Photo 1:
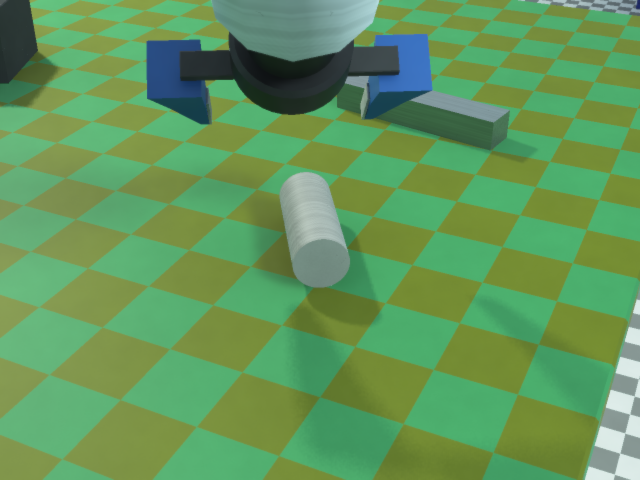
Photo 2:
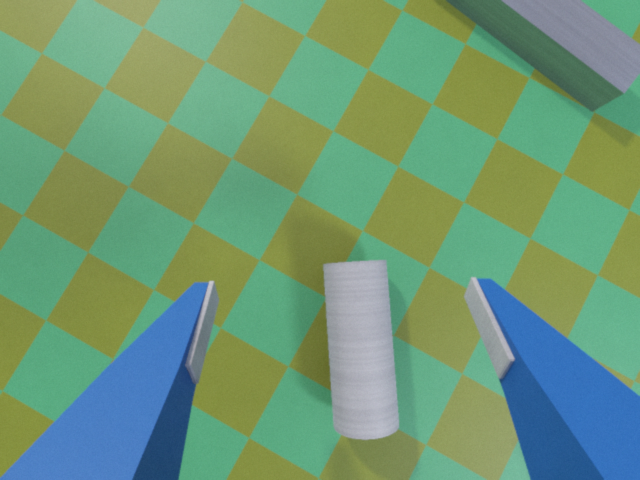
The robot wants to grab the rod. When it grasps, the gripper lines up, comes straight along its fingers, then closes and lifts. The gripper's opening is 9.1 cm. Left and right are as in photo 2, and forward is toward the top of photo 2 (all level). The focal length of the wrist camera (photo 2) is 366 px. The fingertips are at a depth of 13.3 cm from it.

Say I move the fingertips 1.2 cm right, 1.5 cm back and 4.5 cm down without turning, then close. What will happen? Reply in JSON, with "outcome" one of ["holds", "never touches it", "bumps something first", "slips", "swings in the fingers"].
{"outcome": "slips"}

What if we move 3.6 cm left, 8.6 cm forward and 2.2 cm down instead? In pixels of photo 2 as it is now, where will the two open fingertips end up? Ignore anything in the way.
(153, 90) and (359, 89)

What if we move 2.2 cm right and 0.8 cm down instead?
(280, 289) and (515, 285)

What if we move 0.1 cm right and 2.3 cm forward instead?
(220, 226) and (466, 223)

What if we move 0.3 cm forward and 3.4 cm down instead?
(237, 280) and (436, 277)
